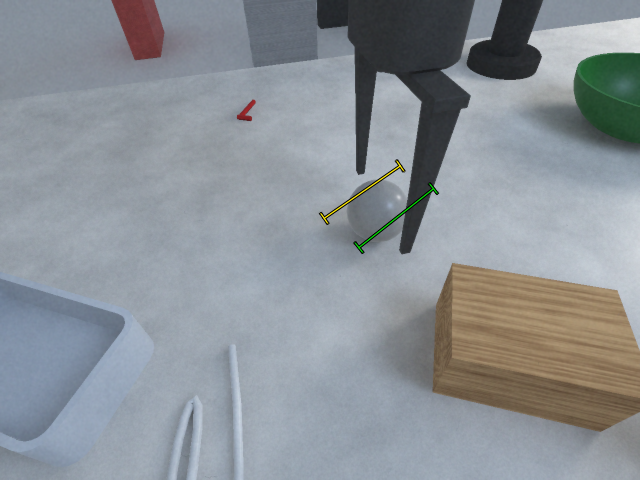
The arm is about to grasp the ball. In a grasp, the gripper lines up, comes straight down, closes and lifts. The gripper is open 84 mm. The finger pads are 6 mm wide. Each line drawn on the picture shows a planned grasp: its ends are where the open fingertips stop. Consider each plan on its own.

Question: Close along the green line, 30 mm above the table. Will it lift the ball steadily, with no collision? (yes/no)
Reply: no

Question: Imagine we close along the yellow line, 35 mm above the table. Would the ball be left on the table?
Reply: Yes.
